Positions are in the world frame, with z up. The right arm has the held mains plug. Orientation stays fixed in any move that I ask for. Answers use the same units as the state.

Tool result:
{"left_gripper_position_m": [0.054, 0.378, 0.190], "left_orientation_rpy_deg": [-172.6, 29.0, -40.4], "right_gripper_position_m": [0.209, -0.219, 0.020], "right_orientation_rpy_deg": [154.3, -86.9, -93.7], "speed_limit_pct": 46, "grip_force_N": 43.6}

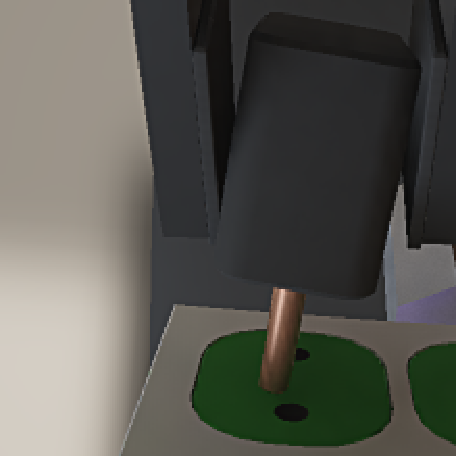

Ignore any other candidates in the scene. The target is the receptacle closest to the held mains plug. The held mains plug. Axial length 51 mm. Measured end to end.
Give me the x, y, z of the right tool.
[0.209, -0.219, 0.020]

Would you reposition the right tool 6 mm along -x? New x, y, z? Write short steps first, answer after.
Now at [0.209, -0.219, 0.020]
Move by [-0.006, 0.000, 0.000]
x: 0.209 - 0.006 = 0.203
y: -0.219 + 0.000 = -0.219
z: 0.020 + 0.000 = 0.020
Answer: [0.203, -0.219, 0.020]
